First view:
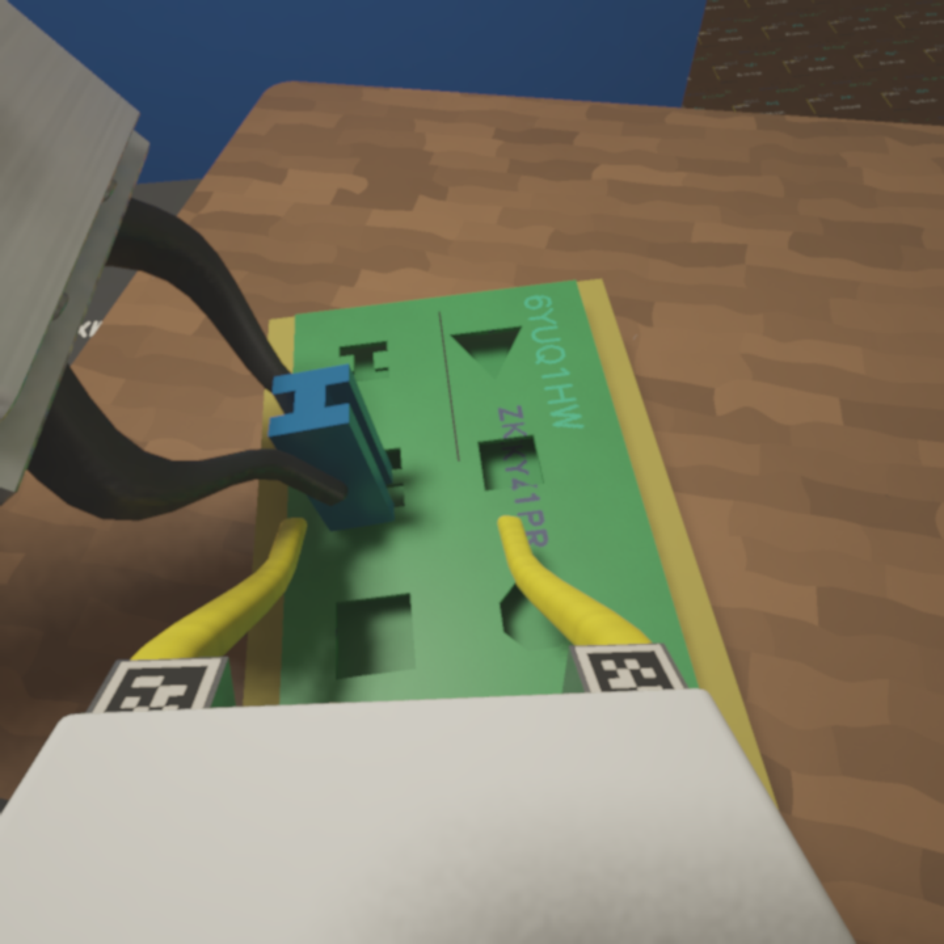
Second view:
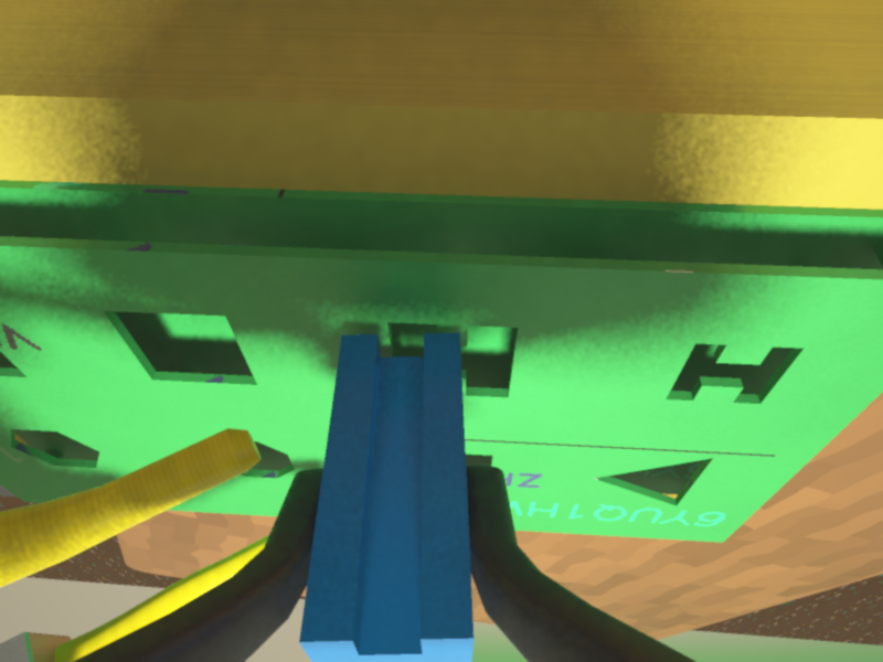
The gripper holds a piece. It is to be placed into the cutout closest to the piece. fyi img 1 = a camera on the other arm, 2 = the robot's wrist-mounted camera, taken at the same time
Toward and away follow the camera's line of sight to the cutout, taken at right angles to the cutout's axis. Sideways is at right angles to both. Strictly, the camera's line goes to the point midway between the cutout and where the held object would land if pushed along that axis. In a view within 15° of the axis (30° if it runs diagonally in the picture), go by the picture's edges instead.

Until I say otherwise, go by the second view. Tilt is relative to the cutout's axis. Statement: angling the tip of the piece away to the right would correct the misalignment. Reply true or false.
true
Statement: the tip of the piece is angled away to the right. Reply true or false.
false
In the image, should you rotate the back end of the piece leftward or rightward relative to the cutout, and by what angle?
Leftward, 4°
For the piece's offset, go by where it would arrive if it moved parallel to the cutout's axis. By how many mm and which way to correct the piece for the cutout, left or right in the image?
8.1 mm right
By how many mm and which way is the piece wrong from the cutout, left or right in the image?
8.1 mm left
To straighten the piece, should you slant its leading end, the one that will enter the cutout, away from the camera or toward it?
toward
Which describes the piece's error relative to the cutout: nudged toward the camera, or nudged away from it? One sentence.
It's nudged toward the camera.
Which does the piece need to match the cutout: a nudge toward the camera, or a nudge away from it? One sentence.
It needs a nudge away from the camera.
